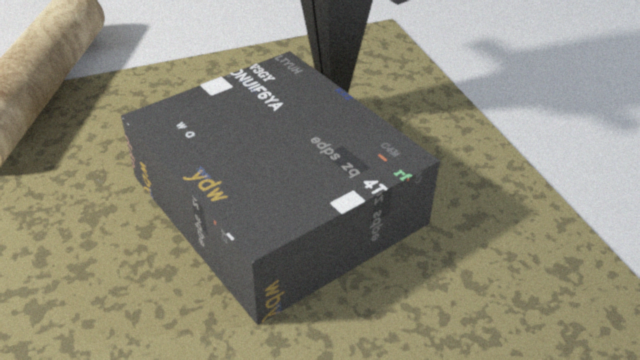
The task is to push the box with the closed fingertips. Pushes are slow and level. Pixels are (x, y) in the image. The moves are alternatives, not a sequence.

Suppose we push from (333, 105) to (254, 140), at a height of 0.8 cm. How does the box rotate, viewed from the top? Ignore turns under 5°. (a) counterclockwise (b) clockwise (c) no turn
a

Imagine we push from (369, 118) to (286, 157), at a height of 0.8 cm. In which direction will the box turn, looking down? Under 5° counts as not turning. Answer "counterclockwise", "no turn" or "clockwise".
counterclockwise

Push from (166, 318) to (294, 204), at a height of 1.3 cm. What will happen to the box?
It slides, and turns counterclockwise by about 15° (seen from above).
